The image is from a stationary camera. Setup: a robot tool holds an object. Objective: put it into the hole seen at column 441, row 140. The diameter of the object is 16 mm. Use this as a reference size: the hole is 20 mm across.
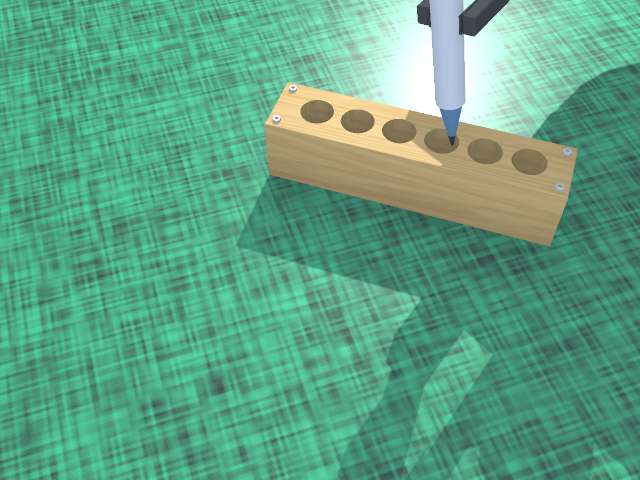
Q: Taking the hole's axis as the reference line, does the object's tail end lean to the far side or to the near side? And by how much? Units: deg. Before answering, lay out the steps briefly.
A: Lower end at (452, 144)
50 mm back along its center line: (449, 69)
If it were straight, that would be at (464, 75)
The difference has a component of 5.6 px to the far side
At about 1.3 px/mm, that's 5.6 / 1.3 = 4.3 mm
Its tail end leans asin(4.3 / 50) = 5° that way, so its lower end points to the near side
Final answer: 5° to the far side

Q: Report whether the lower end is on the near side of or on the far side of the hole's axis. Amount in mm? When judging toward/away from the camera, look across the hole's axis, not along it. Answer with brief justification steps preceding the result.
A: Lower end at (452, 144), hole at (441, 140)
Gap along the axis ≈ 5.1 mm
Pushed straight in, it lands at (451, 150)
Its miss has a component of 8.3 px to the near side
Scale that way ≈ 1.26 px/mm
Offset = 8.3 / 1.26 = 6.6 mm
Final answer: 6.6 mm to the near side

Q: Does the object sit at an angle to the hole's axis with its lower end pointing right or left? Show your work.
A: Lower end at (452, 144)
50 mm back along its center line: (449, 69)
If it were straight, that would be at (464, 75)
The difference has a component of 16.5 px left
At about 1.97 px/mm, that's 16.5 / 1.97 = 8.4 mm
Its tail end leans asin(8.4 / 50) = 10° that way, so its lower end points right
Final answer: right

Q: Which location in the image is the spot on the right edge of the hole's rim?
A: (459, 143)

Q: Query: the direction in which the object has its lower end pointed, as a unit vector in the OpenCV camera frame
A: [0.15, 0.69, 0.71]

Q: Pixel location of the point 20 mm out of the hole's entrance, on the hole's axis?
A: (445, 115)
